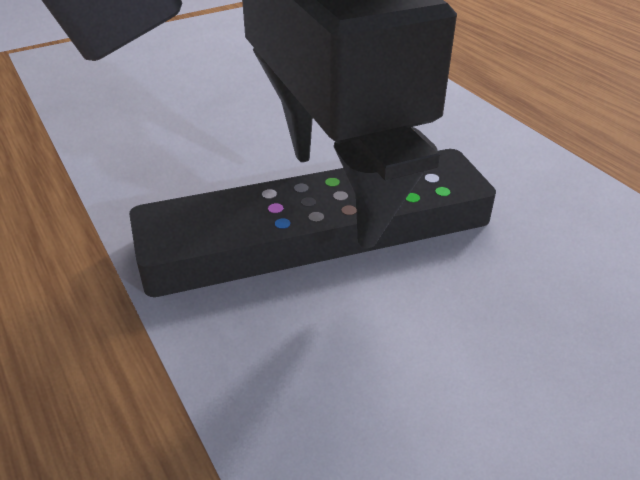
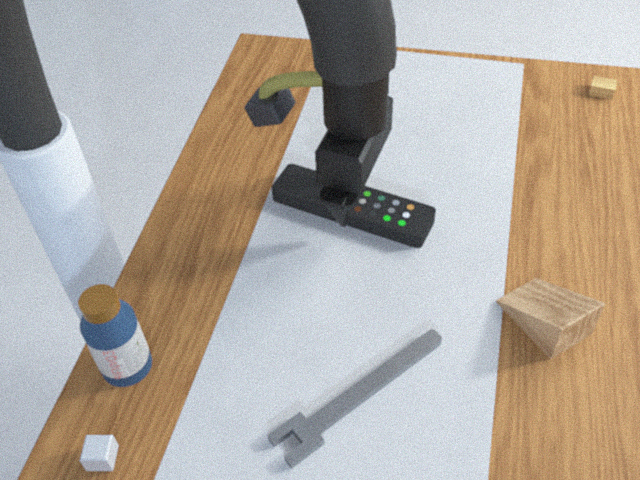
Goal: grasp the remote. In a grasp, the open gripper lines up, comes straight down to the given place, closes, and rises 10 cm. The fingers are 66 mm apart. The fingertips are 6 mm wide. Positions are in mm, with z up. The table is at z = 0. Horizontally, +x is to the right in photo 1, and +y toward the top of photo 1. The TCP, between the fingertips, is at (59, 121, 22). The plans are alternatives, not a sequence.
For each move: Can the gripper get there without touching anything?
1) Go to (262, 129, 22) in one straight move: Yes
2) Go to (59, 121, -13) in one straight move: No
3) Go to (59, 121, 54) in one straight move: Yes
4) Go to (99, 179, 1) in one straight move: No
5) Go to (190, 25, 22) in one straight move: Yes
